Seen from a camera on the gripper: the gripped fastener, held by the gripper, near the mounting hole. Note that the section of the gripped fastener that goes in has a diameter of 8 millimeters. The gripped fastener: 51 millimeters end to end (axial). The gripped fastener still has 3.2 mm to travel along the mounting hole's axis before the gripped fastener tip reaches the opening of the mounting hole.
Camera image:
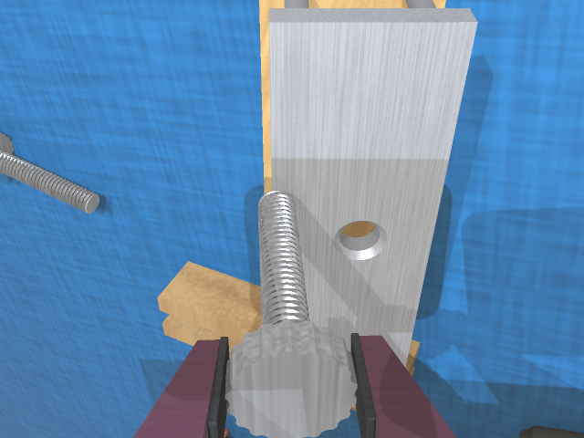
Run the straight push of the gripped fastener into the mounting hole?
Not yet. Tilt the gripped fastener's back end 3° left and 6° farther from the camera, pivoting on its leading end. Shift the gripped fastener 18 mm right and 15 mm farther from the camera. Then slide it straight in.
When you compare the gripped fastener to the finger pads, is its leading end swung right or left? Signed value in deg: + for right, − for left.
-2
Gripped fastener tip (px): (276, 204)
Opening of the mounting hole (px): (360, 240)
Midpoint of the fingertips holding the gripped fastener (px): (290, 354)
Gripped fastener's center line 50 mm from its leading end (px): (291, 392)
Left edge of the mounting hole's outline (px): (340, 242)
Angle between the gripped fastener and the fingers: 12°
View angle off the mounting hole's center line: 43°
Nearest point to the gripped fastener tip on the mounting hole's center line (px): (361, 250)
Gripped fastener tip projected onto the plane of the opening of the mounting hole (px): (276, 195)
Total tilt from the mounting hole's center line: 7°
